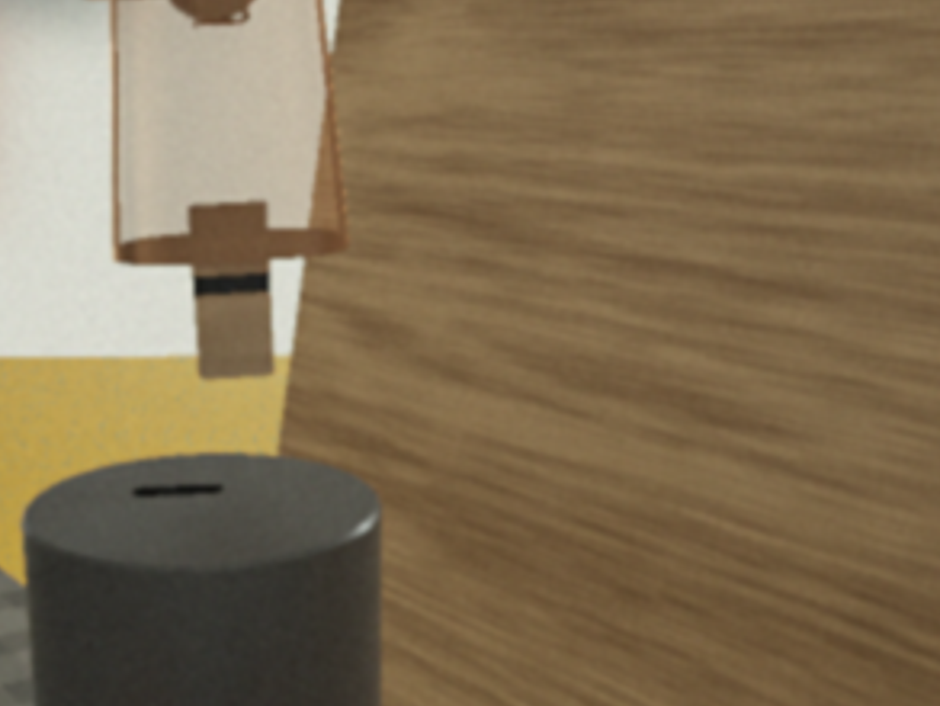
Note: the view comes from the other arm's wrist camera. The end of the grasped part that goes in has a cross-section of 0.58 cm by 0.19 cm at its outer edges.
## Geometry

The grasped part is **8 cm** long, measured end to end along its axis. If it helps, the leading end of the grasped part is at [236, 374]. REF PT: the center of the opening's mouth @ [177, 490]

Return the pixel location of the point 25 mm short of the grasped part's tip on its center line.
[217, 27]
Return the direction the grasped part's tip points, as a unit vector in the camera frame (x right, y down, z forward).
[0.05, 0.96, 0.27]
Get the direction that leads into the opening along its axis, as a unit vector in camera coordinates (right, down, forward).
[0.03, 0.98, 0.20]
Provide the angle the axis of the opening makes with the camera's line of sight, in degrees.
72°
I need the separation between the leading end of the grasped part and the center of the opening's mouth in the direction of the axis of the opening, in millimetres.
6 mm
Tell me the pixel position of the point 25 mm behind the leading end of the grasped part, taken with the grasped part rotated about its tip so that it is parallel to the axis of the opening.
[226, 28]
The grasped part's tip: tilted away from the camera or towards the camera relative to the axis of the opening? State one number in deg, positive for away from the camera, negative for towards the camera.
4
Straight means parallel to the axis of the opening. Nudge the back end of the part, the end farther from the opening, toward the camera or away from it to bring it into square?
Away from it
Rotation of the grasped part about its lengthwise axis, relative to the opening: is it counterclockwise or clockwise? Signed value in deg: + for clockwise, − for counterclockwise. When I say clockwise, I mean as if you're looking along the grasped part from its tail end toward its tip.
0
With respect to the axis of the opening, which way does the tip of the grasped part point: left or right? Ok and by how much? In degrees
right, 2°
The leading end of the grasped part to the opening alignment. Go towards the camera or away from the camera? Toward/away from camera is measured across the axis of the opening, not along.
towards
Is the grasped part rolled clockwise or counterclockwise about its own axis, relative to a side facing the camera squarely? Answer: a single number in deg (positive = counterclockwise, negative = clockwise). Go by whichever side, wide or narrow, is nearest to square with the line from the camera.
2
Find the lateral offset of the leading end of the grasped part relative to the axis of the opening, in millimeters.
10 mm
